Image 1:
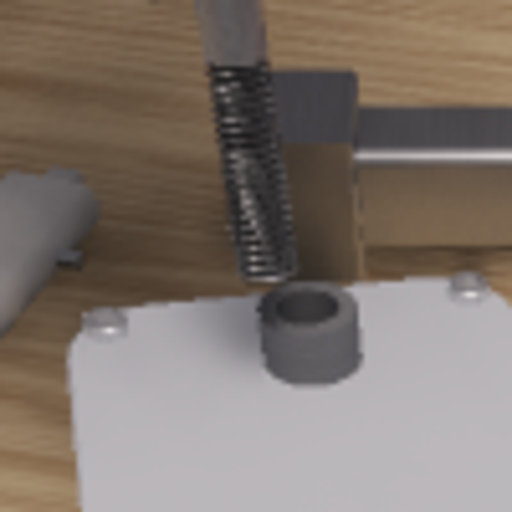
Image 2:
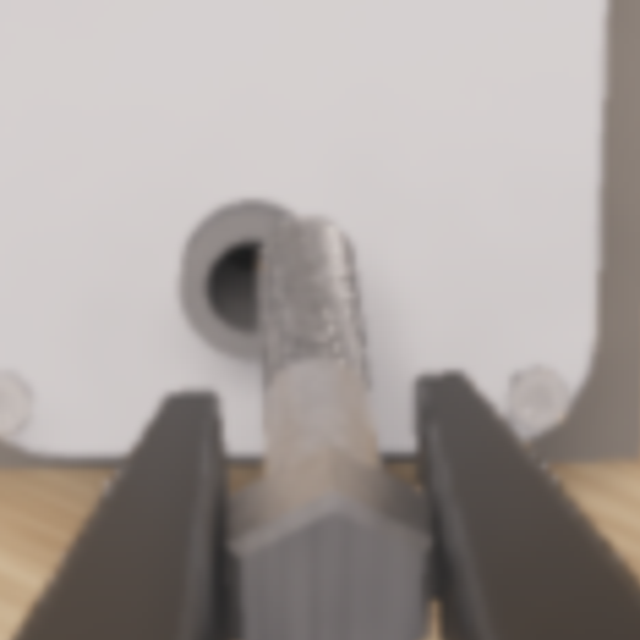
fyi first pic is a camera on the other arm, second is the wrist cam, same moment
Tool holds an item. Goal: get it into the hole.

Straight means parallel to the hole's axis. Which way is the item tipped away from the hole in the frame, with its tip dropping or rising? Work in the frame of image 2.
rising
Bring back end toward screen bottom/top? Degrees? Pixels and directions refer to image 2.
Toward screen top, 14.6°
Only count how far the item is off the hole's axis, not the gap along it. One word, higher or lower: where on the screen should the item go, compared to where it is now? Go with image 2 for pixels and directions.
lower
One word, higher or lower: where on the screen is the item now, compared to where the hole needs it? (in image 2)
higher
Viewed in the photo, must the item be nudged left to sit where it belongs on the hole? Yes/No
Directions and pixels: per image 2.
Yes
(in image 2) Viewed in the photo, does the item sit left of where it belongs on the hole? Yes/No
No
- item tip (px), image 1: [268, 273]
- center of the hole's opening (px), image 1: [307, 307]
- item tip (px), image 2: [307, 256]
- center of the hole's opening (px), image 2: [252, 287]
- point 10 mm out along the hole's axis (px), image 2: [252, 310]
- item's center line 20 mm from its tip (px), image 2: [315, 370]
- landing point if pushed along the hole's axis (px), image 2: [305, 241]
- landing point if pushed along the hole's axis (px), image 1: [275, 328]
